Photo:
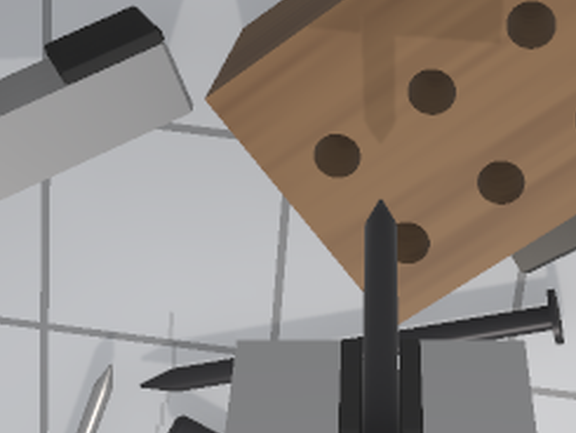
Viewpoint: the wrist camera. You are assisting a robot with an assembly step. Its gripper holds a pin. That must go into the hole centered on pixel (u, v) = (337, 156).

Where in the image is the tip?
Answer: [380, 200]
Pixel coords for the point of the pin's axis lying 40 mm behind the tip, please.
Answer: [380, 409]
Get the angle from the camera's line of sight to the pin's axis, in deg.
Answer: 32°
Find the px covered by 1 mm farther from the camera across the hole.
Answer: 7.2
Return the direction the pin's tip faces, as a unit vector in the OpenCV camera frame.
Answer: [0.00, -0.54, 0.84]
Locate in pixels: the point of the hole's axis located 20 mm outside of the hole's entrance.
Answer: [318, 221]
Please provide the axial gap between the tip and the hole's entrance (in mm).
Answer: 7.3 mm
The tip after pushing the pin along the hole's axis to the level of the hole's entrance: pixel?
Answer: [385, 177]
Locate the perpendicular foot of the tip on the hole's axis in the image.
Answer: [330, 178]
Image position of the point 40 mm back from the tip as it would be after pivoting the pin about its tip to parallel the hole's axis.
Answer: [347, 363]
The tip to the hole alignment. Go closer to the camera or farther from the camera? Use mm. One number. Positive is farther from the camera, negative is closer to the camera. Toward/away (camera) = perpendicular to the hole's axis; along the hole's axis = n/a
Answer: -1.3
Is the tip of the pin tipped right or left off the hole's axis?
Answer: left
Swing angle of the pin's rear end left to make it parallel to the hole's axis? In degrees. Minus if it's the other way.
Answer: +6
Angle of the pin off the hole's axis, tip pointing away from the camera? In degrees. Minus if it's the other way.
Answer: -7
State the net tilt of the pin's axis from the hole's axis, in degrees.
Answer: 9°
